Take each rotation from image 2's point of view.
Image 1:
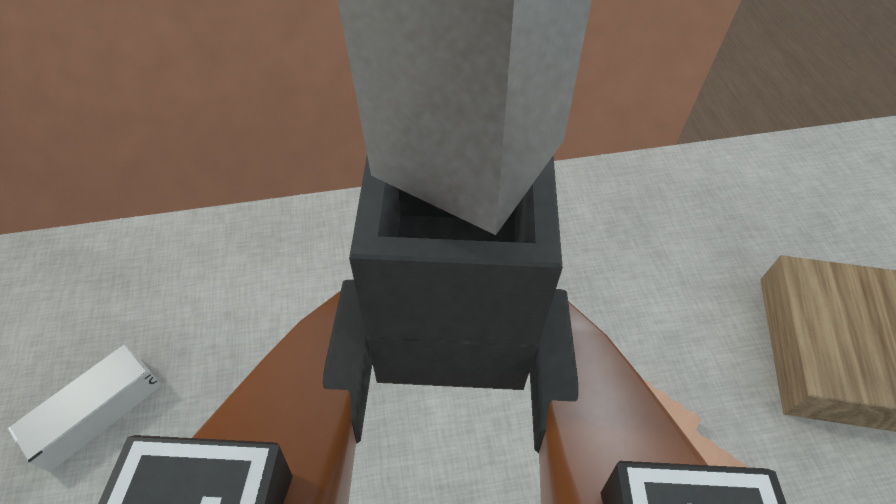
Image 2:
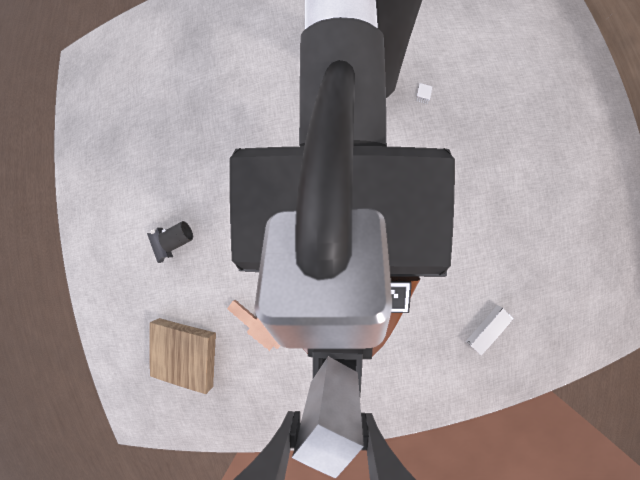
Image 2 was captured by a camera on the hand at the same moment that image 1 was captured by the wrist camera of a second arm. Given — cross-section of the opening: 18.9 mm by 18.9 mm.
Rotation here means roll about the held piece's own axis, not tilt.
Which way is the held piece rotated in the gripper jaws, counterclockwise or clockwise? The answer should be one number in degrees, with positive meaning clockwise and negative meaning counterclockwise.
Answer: 30
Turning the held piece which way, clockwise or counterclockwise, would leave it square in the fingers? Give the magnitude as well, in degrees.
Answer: counterclockwise, 30 degrees
